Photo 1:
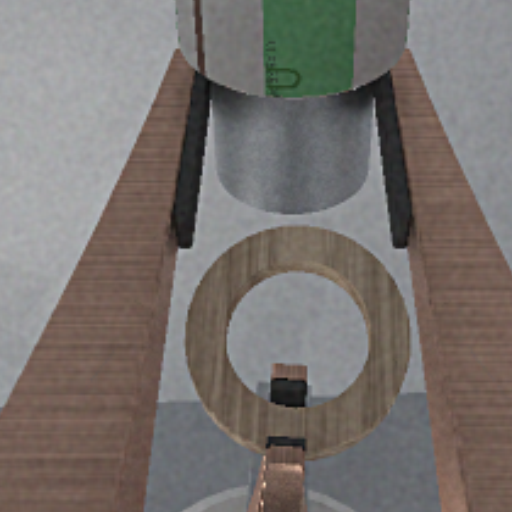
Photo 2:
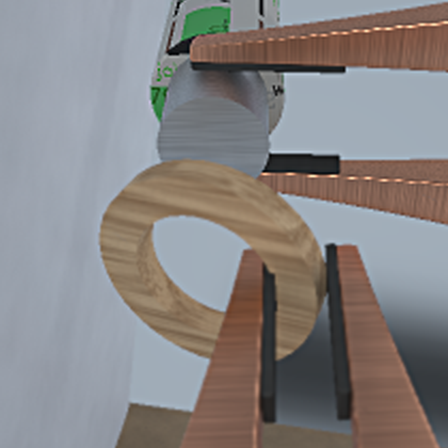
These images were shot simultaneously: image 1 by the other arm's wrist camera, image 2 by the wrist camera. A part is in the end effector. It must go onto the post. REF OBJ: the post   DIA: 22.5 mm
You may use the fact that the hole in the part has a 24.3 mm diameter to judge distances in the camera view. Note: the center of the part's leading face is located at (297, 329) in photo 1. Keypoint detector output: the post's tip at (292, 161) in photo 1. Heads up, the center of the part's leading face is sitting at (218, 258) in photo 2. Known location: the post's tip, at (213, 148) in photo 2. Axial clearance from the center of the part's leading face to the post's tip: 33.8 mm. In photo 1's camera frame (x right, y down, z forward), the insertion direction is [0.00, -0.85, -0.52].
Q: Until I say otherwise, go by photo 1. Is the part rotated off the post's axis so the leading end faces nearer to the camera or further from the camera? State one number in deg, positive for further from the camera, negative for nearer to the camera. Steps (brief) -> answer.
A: Leading end at (297, 329)
10 mm back along its center line: (297, 348)
If it were straight, that would be at (297, 368)
The difference has a component of 18.0 px further from the camera
At about 4.87 px/mm, that's 18.0 / 4.87 = 3.7 mm
Its back end leans asin(3.7 / 10) = 22° that way, so its leading end points nearer to the camera
Answer: -22
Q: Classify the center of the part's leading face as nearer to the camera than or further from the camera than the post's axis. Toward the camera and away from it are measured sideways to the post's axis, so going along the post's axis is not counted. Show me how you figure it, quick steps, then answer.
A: Photo 1: leading end at (297, 329), post at (292, 161)
Photo 2: leading end at (218, 258), post at (213, 148)
Let g be the gap along the axis, d the offset away from photo 1's camera, and s the offset to the right in photo 1
s ≈ 0.9 mm
In photo 1 it looks 27.7 mm out along the axis: 0.77 g - 0.63 d = 27.7
In photo 2 it looks 2.5 mm across the axis (right is positive): -0.99 d + 0.15 s = 2.5
Solving: g = 34.0 mm, d = -2.4 mm
Answer: Nearer
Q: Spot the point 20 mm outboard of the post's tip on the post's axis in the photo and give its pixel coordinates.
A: (292, 259)
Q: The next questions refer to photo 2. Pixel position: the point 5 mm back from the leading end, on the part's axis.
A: (206, 277)
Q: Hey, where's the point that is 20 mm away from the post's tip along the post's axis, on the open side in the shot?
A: (208, 206)
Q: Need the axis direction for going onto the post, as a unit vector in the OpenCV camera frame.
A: [-0.05, -0.64, 0.77]
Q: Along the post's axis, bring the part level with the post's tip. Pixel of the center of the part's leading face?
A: (225, 151)
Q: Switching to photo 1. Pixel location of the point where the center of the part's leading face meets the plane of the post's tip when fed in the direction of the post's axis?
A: (298, 171)
